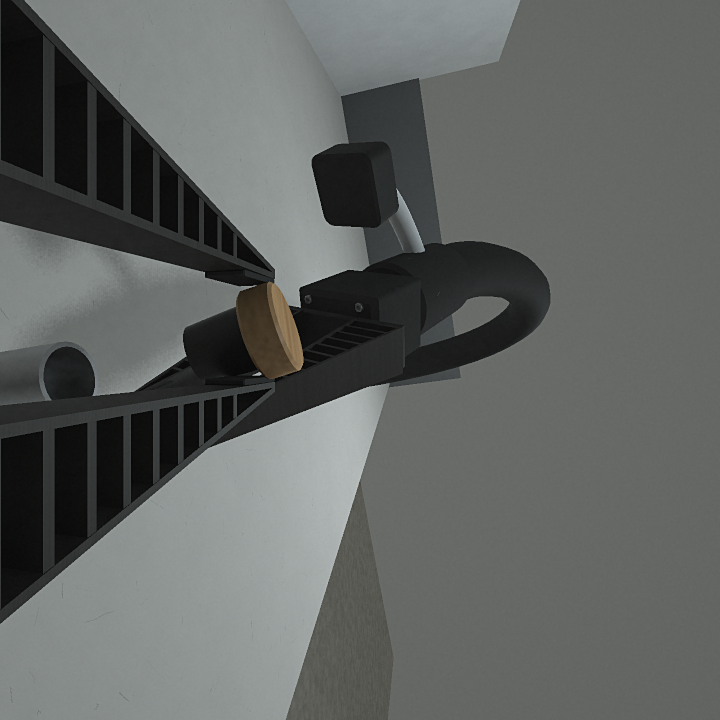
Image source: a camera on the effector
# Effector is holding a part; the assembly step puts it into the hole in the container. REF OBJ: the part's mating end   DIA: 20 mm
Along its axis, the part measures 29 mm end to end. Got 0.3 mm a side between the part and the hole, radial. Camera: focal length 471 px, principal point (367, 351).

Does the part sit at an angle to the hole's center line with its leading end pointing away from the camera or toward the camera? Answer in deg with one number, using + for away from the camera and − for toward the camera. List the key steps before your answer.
If it were straight, the part would be seen about 61° from end-on
It's seen about 69° from end-on
Its rear end leans 69 - 61 = 8° away from the camera, so its leading end points toward the camera
So: -8
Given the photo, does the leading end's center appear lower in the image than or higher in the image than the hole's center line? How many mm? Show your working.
Leading end at (198, 354), hole at (71, 378)
Gap along the axis ≈ 44.6 mm
Pushed straight in, it lands at (69, 374)
Its miss has a component of 4.8 px up in the image
Scale that way ≈ 3.15 px/mm
Offset = 4.8 / 3.15 = 1.5 mm
So: 1.5 mm higher
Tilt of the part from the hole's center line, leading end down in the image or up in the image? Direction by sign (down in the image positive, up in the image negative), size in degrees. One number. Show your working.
Leading end at (198, 354)
20 mm back along its center line: (260, 334)
If it were straight, that would be at (260, 344)
The difference has a component of 10.8 px up in the image
At about 3.35 px/mm, that's 10.8 / 3.35 = 3.2 mm
Its rear end leans asin(3.2 / 20) = 9° that way, so its leading end points down in the image
So: 9
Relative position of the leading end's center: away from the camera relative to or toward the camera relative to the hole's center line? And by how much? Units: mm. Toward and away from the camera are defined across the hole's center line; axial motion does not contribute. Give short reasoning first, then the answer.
Leading end at (198, 354), hole at (71, 378)
Gap along the axis ≈ 44.6 mm
Pushed straight in, it lands at (69, 374)
Its miss has a component of 0.5 px toward the camera
Scale that way ≈ 2.47 px/mm
Offset = 0.5 / 2.47 = 0.2 mm
So: 0.2 mm toward
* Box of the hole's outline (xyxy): [43, 346, 94, 410]
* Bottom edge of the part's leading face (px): (208, 382)
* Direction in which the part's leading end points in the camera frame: [-0.95, 0.31, 0.04]
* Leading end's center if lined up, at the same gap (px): (199, 359)
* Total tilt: 12 degrees
